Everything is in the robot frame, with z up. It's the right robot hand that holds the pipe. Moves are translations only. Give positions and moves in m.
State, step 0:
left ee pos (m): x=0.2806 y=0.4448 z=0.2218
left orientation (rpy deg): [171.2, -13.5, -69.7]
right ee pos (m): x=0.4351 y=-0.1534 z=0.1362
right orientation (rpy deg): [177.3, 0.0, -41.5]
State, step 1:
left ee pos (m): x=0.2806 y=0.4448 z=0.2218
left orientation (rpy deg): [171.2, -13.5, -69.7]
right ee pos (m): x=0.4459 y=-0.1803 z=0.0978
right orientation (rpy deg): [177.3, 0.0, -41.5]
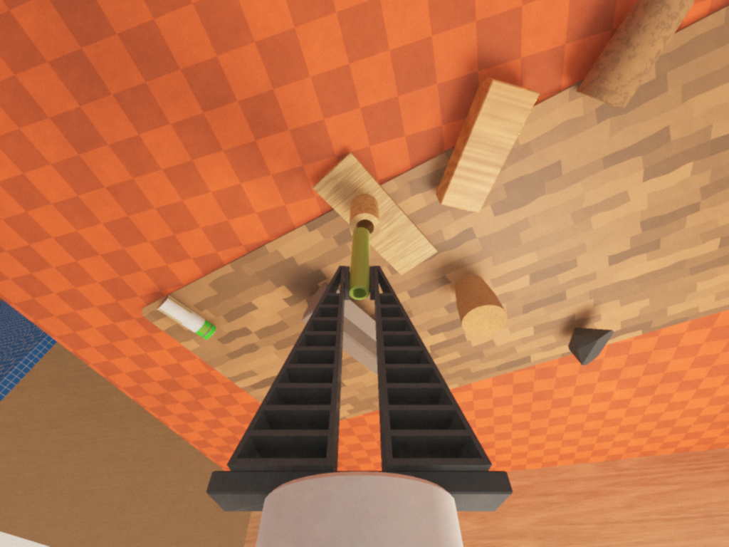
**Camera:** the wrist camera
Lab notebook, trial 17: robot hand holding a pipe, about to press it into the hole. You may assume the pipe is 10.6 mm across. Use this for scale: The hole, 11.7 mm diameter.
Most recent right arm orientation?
[177.3, 0.0, -41.5]
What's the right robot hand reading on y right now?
-0.1803 m
